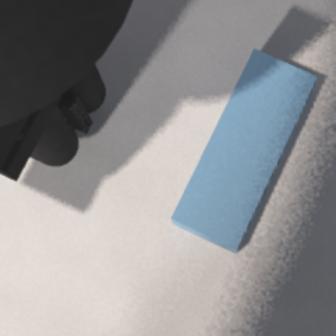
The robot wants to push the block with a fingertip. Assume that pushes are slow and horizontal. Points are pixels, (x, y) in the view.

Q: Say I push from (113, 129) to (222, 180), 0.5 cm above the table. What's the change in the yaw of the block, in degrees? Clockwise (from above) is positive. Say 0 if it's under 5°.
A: -16
